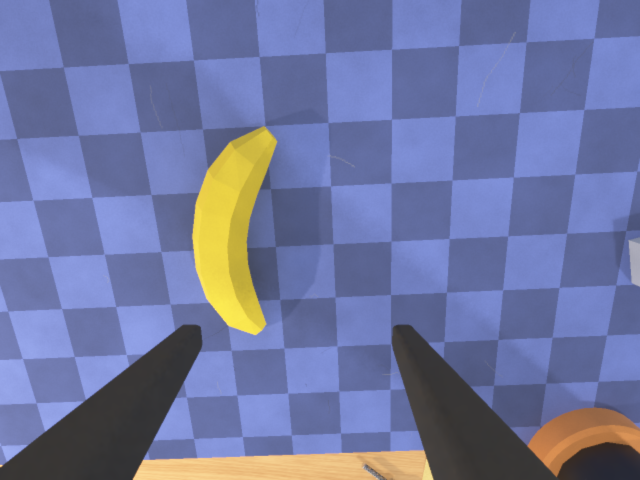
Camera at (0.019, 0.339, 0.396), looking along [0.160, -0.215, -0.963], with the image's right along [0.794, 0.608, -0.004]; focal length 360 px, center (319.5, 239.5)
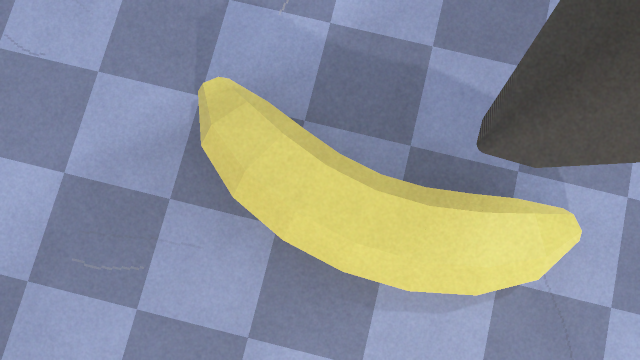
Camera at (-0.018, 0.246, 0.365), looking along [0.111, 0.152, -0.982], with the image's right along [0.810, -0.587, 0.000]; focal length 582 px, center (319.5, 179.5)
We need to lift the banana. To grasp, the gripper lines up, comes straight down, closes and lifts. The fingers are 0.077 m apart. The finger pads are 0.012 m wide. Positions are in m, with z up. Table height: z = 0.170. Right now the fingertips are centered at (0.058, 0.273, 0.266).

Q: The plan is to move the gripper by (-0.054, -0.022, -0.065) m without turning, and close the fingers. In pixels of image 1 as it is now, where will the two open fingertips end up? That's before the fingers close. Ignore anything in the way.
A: (136, 251) and (272, 251)

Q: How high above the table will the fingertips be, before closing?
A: 0.031 m

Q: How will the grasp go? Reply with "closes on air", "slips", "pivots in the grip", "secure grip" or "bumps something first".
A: closes on air
